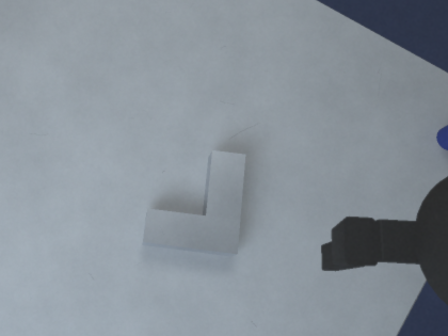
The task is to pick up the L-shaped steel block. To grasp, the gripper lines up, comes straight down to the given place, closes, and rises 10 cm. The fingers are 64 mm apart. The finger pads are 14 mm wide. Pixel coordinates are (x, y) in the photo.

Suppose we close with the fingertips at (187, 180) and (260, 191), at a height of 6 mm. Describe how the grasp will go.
It's held firmly, and lifts cleanly.
